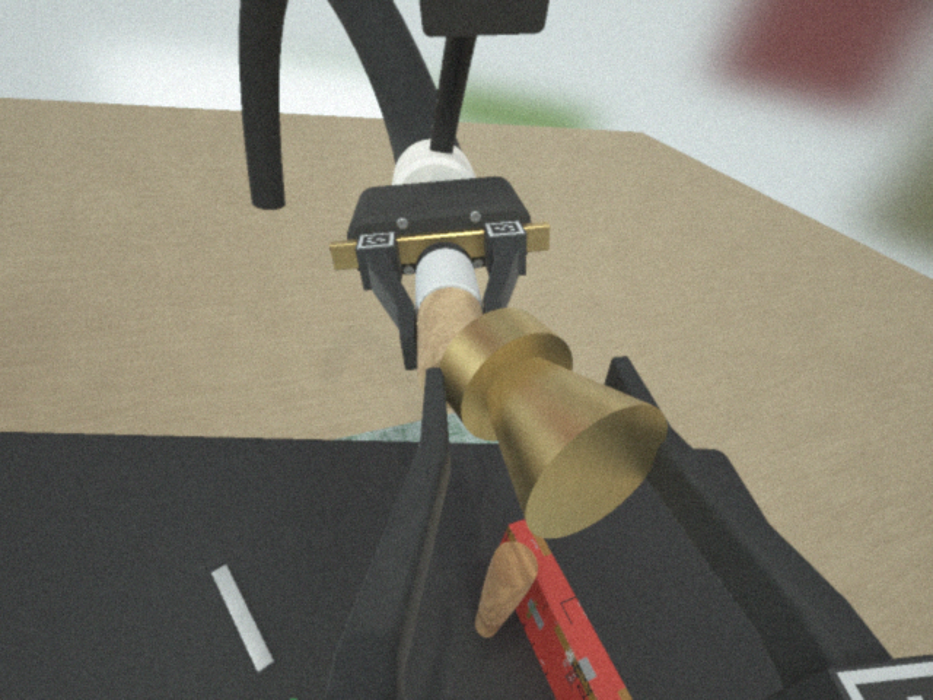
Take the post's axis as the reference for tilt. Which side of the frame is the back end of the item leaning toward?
Right
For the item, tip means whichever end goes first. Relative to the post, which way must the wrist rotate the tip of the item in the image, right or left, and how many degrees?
Right, 21.9 degrees
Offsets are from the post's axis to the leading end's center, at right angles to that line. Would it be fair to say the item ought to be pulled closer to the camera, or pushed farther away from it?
pushed
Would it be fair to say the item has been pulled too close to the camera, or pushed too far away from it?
pulled
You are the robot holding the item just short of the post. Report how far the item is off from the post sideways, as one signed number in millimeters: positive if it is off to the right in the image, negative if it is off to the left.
+10.4 mm
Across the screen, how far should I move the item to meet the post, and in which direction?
10.4 mm to the left
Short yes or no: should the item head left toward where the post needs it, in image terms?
Yes
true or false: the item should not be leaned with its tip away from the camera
false
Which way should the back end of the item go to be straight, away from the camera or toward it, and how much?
Toward the camera, 5.0 degrees.
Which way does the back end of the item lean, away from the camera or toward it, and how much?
Away from the camera, 5.0 degrees.
